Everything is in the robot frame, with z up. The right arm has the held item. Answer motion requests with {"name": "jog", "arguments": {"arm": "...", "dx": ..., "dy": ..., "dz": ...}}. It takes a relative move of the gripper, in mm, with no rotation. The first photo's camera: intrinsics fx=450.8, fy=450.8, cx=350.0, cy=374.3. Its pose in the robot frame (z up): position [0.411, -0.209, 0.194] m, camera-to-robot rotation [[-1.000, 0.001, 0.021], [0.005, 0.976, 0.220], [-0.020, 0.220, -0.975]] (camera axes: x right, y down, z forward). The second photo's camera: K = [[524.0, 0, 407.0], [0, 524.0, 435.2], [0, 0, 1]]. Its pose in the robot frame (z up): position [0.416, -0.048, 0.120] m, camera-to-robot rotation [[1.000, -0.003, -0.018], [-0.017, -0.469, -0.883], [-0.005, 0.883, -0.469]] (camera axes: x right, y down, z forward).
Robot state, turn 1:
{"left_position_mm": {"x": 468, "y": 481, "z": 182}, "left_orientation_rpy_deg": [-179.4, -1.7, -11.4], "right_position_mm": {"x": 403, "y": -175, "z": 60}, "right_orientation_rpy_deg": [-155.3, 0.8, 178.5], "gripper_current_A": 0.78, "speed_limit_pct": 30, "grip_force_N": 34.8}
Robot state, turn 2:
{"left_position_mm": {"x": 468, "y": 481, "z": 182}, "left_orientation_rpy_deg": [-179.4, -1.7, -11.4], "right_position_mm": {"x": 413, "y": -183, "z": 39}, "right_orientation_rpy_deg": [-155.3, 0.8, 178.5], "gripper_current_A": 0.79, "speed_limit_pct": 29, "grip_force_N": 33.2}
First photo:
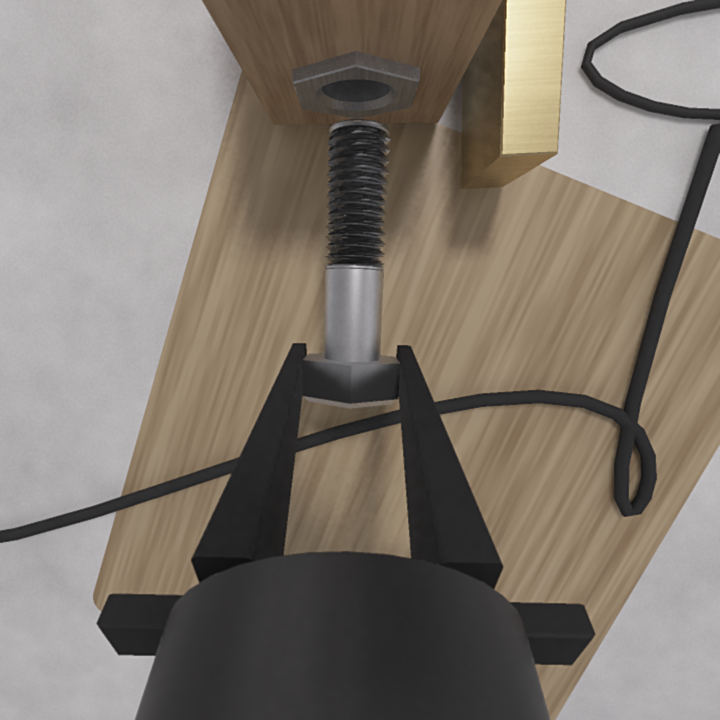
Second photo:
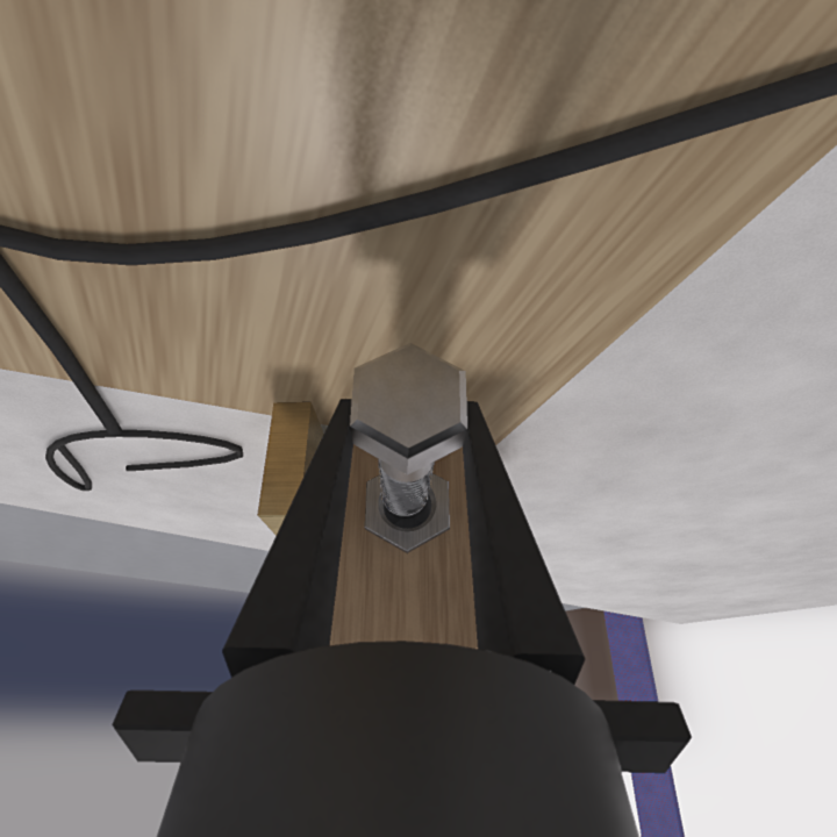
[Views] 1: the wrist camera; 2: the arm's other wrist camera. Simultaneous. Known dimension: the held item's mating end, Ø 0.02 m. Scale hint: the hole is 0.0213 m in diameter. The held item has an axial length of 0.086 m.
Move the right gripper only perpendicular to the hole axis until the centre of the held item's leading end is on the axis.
{"name": "jog", "arguments": {"arm": "right", "dx": 1, "dy": 0, "dz": 1}}
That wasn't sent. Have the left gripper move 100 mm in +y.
{"name": "jog", "arguments": {"arm": "left", "dx": 0, "dy": 100, "dz": 0}}
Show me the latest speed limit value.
29%
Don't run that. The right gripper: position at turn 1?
{"x": 403, "y": -175, "z": 60}
